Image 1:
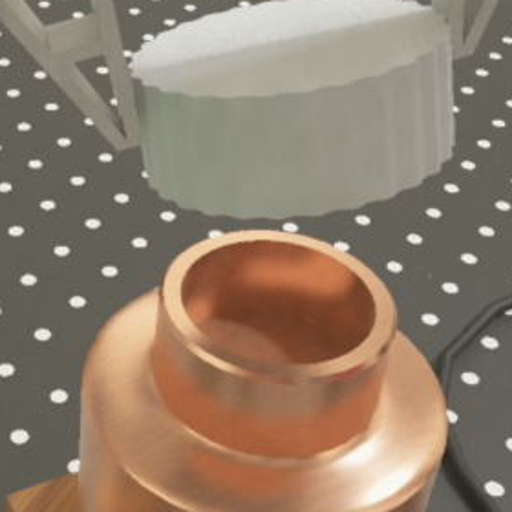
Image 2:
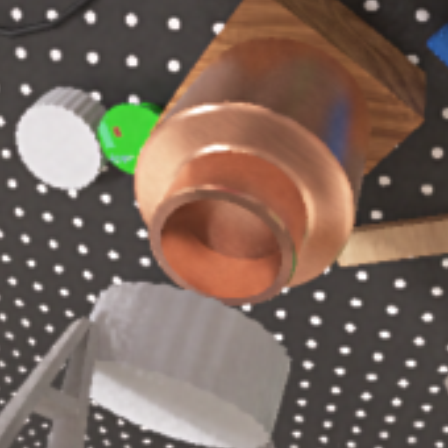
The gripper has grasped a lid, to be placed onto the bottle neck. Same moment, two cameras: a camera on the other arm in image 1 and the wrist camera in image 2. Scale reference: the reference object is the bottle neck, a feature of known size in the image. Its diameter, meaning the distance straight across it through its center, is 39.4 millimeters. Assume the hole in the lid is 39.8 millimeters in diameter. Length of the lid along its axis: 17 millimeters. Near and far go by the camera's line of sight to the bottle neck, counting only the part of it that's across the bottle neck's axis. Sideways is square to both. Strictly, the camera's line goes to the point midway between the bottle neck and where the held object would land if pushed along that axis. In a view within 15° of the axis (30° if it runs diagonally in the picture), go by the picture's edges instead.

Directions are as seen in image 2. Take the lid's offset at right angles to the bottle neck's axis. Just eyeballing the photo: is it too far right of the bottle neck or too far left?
It's too far right.
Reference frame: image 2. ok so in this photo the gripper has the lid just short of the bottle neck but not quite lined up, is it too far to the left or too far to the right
too far to the right
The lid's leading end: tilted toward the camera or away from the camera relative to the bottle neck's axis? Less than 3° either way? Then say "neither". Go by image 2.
Toward
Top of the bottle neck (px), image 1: [277, 298]
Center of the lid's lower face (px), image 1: [295, 152]
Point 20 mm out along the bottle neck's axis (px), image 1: [294, 199]
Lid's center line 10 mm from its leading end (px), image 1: [289, 89]
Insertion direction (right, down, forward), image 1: [-0.03, 0.80, 0.60]
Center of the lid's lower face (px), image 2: [192, 338]
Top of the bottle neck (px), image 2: [219, 251]
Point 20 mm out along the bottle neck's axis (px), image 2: [196, 306]
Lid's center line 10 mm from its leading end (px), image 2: [177, 379]
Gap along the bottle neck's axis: 29 mm
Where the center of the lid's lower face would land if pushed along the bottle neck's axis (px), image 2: [226, 254]
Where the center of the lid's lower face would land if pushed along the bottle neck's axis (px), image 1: [270, 303]
